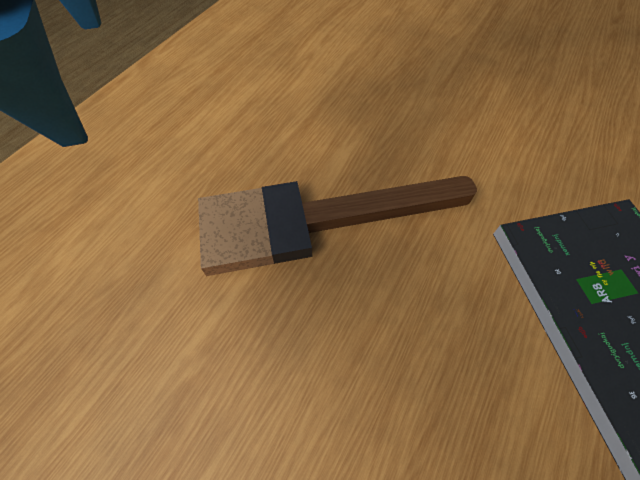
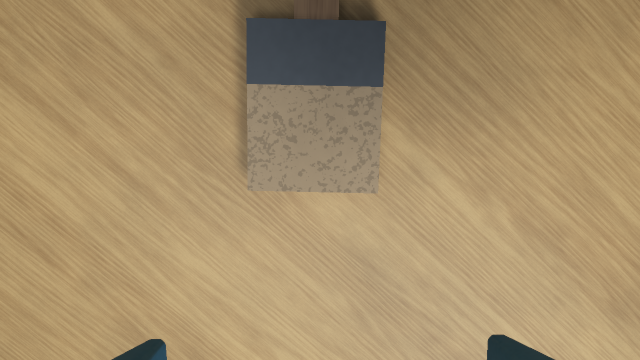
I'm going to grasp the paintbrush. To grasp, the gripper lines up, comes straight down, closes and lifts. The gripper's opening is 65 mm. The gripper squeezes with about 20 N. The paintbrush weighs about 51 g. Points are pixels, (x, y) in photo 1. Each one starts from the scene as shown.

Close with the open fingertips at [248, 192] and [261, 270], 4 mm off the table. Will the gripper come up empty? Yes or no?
No

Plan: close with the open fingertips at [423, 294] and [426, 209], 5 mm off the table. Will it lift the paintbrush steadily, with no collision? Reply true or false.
false

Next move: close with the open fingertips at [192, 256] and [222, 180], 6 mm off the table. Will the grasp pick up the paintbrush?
No

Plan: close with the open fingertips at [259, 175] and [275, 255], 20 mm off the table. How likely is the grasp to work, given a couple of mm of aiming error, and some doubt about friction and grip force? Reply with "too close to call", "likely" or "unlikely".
unlikely

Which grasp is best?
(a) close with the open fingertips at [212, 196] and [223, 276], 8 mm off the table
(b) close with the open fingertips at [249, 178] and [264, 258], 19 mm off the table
(a)

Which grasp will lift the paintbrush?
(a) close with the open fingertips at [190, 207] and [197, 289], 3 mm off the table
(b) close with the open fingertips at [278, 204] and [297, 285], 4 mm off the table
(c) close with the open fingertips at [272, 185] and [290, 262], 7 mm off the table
(c)

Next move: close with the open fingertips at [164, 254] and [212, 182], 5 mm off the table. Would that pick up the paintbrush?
No
